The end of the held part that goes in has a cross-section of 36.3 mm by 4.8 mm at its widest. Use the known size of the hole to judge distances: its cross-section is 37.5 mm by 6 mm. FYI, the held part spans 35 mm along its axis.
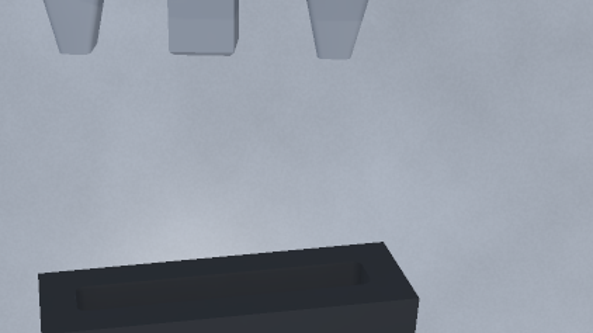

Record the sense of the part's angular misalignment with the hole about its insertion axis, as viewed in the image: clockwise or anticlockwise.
clockwise
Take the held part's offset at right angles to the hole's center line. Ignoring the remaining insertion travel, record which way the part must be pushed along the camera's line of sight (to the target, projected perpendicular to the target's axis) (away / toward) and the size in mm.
Toward, 2.1 mm
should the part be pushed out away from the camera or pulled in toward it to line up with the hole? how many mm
pulled in toward the camera, 2.1 mm
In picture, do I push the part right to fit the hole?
Yes
